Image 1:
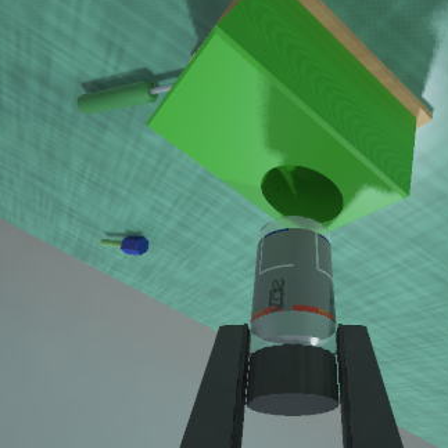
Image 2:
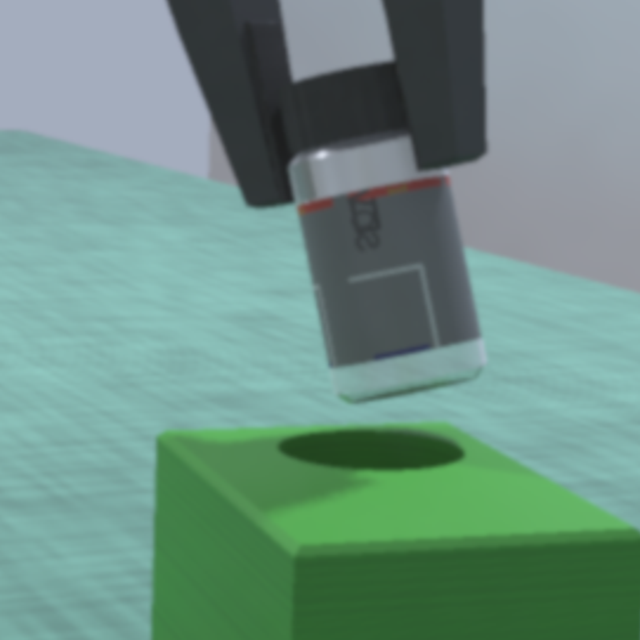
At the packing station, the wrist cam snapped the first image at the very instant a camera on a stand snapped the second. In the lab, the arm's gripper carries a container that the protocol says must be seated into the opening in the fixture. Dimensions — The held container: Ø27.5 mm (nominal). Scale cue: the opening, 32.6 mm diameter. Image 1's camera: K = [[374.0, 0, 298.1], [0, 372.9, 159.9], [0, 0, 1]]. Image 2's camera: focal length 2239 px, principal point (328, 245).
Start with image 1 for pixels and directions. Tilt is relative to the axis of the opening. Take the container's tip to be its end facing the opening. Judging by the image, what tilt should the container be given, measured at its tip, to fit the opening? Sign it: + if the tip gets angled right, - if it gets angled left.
16°
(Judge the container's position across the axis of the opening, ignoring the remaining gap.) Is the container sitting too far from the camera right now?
Yes
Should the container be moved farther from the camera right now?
No
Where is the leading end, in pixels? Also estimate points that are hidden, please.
(294, 234)
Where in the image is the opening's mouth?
(301, 196)
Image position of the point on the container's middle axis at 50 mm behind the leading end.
(292, 377)
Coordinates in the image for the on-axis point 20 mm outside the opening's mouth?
(285, 239)
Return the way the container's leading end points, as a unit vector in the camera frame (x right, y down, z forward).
[0.00, -0.70, 0.71]
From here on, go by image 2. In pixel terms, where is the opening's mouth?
(371, 449)
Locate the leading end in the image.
(413, 390)
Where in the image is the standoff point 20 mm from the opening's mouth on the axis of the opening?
(375, 335)
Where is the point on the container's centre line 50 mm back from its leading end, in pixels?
(356, 114)
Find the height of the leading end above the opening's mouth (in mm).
8 mm
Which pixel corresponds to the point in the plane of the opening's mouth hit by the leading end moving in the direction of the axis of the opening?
(411, 437)
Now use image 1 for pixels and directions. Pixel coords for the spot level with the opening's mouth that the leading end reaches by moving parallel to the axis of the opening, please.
(300, 217)
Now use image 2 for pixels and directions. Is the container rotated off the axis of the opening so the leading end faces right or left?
Right
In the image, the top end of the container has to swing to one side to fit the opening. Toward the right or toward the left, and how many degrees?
Toward the right, 14°
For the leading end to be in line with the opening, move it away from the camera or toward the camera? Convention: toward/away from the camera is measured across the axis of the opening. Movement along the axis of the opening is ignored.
Toward
